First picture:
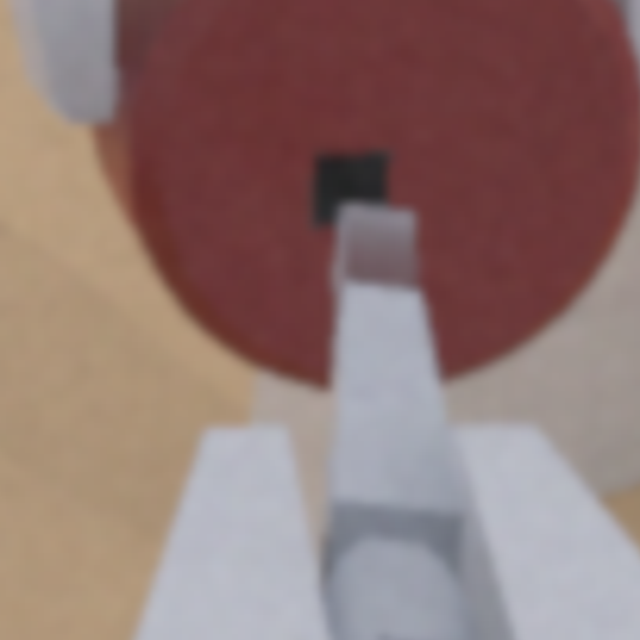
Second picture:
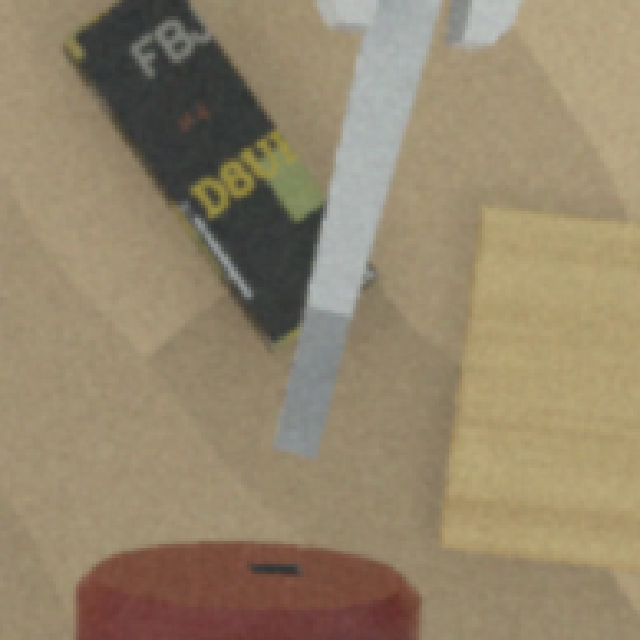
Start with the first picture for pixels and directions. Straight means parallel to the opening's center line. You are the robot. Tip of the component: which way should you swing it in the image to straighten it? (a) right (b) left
b
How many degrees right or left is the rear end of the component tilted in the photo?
12° left.
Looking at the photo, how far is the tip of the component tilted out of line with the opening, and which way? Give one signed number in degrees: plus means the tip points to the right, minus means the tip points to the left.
12°
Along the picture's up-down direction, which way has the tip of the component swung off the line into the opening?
Upward
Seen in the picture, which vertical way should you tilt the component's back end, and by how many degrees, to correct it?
Up, 2°
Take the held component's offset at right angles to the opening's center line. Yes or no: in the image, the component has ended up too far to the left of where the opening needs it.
Yes
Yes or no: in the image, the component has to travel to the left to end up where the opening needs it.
No
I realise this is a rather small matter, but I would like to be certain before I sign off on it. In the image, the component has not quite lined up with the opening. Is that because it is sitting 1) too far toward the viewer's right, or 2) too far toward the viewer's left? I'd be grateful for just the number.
2
